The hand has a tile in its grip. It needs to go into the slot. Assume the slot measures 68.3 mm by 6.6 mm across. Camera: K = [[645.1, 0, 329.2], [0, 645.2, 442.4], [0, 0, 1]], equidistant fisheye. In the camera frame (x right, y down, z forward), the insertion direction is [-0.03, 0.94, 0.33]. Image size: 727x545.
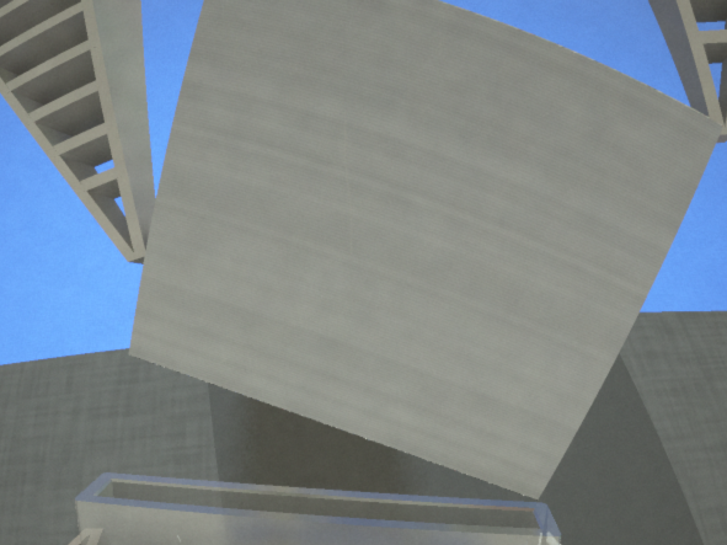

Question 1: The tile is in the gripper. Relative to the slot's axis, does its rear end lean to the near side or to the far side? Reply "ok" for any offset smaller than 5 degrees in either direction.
near side
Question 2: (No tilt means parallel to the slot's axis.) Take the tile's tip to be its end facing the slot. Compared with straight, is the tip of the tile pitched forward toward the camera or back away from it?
The tip is pitched back away from the camera.
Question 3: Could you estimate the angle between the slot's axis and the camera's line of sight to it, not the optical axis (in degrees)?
65 degrees
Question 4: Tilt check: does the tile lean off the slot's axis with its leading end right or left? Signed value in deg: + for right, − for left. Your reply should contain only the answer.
-15
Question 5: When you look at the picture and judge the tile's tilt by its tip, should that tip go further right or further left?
The tip should go further right.
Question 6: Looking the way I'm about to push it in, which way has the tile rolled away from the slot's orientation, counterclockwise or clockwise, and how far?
Clockwise, 2°.
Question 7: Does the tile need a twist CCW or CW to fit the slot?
It needs a 2° twist CCW.
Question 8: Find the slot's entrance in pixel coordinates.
x=312, y=504
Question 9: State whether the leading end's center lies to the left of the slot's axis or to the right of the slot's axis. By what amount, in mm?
right, 3.3 mm
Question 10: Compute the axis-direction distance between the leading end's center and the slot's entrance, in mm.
11.6 mm
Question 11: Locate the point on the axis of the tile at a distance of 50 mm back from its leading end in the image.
x=449, y=97
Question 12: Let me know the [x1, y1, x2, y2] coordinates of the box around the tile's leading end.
[128, 341, 537, 500]
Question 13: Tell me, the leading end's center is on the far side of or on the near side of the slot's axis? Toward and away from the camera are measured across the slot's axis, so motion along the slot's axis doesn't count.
far side
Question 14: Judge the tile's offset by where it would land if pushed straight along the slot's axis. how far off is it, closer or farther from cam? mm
farther, 6.7 mm
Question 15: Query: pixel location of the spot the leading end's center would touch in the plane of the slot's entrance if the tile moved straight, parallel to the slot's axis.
x=333, y=487
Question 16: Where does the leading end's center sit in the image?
x=336, y=418
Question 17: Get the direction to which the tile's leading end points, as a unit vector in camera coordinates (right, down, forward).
[-0.28, 0.80, 0.53]
